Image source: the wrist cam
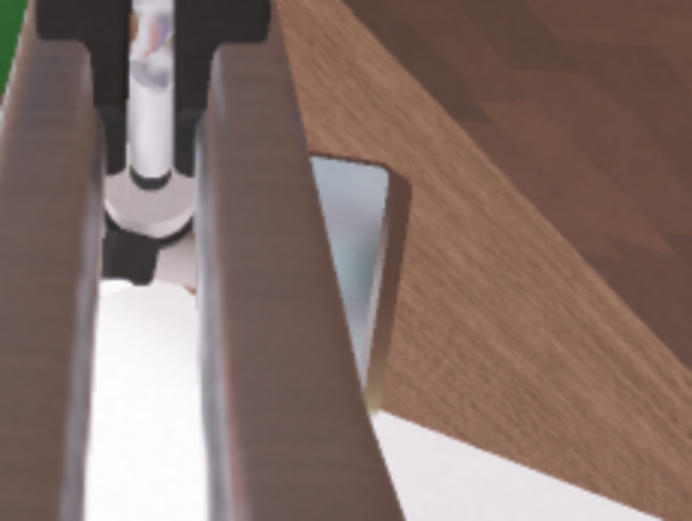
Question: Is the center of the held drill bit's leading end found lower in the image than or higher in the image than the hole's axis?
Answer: lower

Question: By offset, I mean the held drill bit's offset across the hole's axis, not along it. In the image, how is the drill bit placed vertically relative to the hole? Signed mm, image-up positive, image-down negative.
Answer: -2.5 mm

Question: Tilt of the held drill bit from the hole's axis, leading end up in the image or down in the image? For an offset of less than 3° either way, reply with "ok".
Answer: down

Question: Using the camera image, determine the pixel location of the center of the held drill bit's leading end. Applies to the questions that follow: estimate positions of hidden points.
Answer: [151, 157]

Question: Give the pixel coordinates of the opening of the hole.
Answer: [150, 170]

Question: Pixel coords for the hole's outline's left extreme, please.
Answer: [129, 170]

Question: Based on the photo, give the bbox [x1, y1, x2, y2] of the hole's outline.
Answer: [129, 148, 172, 191]

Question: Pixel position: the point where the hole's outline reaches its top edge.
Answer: [150, 148]

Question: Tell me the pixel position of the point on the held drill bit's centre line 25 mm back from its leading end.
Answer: [151, 97]

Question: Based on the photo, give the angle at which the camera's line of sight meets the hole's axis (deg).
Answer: 9

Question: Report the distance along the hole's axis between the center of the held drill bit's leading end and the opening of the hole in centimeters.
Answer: Hard to tell when looking along the axis: roughly 1.70 to 3.70 cm. A look from the side would settle it.

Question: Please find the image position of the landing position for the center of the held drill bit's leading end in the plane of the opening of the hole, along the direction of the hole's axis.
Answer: [151, 186]
